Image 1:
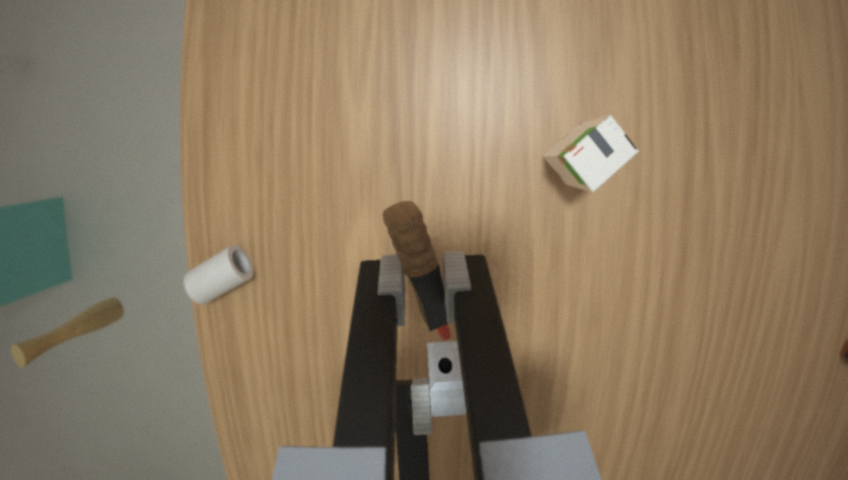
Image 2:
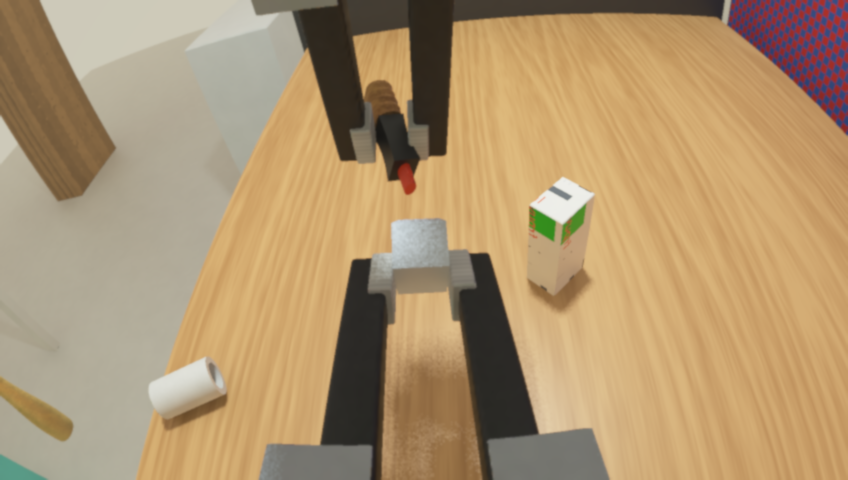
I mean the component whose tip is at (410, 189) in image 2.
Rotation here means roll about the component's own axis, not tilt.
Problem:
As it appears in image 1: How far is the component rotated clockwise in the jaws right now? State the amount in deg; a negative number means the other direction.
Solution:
-15

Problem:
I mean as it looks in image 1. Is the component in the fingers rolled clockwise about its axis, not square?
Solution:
No

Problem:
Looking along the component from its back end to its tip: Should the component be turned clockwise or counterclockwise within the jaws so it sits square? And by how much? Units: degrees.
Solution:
Clockwise, 15°
